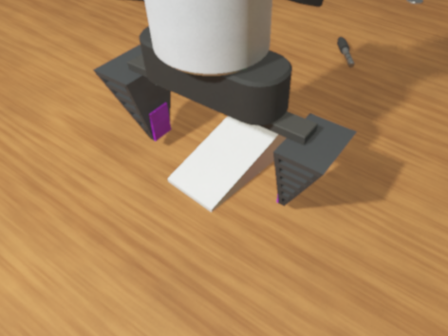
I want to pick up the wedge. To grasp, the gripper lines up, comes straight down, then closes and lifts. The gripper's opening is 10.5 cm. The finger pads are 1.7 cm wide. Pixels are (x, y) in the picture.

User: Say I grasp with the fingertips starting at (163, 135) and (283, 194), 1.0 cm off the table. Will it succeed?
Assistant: Yes.
